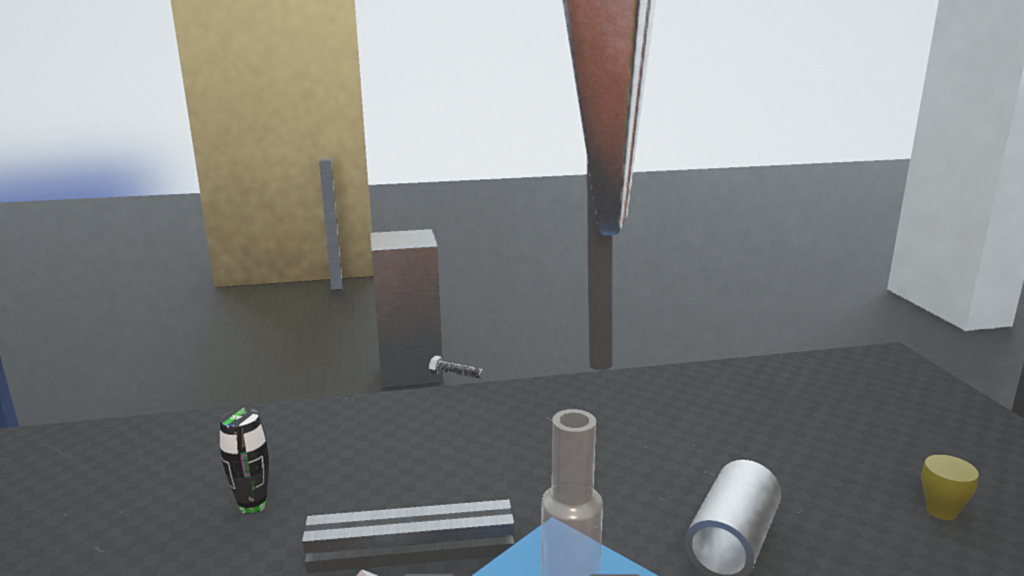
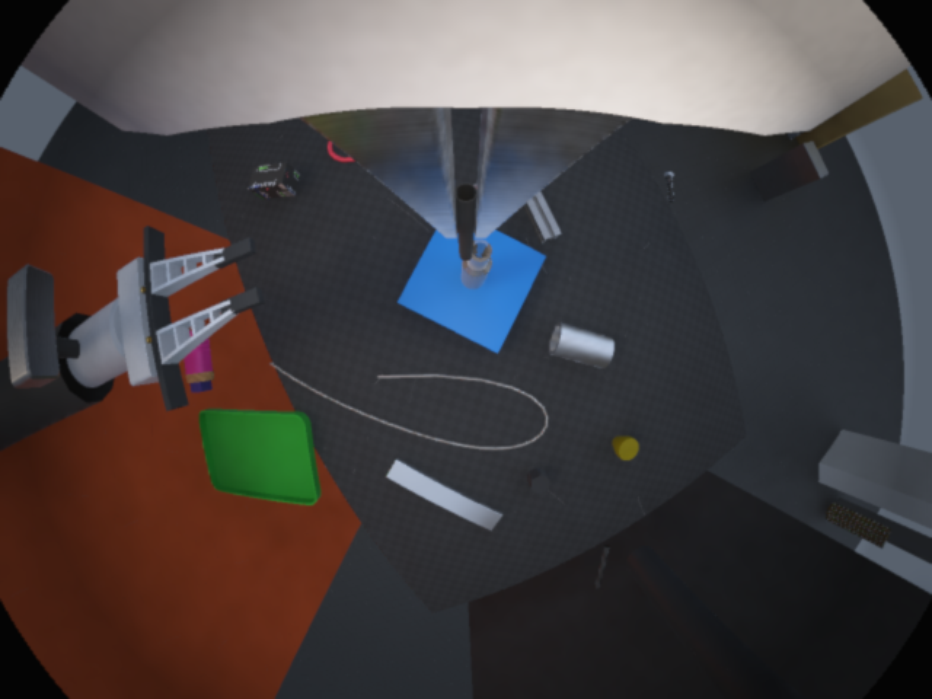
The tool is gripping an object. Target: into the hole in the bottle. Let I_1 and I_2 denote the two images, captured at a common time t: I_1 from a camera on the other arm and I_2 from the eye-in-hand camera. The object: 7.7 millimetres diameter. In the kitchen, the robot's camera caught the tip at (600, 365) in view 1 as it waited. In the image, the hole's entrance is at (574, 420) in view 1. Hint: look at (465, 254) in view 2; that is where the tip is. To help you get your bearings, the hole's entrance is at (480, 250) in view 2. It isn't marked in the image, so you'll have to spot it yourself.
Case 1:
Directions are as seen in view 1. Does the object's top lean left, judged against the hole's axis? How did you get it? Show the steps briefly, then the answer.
Tip at (600, 365)
30 mm back along its center line: (600, 280)
If it were straight, that would be at (603, 279)
The difference has a component of 3.8 px left
At about 3.17 px/mm, that's 3.8 / 3.17 = 1.2 mm
Its top leans asin(1.2 / 30) = 2° that way, so its tip points right
So: Yes
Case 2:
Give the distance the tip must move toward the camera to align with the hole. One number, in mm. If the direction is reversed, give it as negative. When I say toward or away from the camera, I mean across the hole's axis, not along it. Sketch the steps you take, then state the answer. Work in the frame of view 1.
View 1: tip at (600, 365), hole at (574, 420)
View 2: tip at (465, 254), hole at (480, 250)
Let g be the gap along the axis, d the offset away from view 1's camera, and s the offset to the right in view 1
s ≈ 8.5 mm
In view 1 it looks 18.4 mm out along the axis: 0.86 g + 0.5 d - 0.01 s = 18.4
In view 2 it looks -7.2 mm across the axis (right is positive): 0.91 d + 0.41 s = -7.2
Solving: g = 28.3 mm, d = -11.7 mm
So: -11.7
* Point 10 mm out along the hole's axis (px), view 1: (574, 395)
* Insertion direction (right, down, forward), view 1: [0.01, 0.94, 0.35]
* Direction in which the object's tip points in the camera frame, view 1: [0.05, 0.93, 0.36]
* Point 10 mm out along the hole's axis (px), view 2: (481, 246)
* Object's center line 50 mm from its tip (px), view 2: (465, 221)
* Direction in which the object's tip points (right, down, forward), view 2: [0.00, 0.00, 1.00]
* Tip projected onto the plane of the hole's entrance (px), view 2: (464, 265)
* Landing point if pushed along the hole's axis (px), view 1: (597, 438)
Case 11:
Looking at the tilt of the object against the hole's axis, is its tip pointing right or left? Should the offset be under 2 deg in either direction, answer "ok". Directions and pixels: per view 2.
ok
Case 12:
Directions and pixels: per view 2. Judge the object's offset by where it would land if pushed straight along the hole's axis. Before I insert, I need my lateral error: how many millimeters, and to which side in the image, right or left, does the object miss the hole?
10.1 mm, left
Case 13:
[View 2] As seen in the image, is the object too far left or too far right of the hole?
Too far left
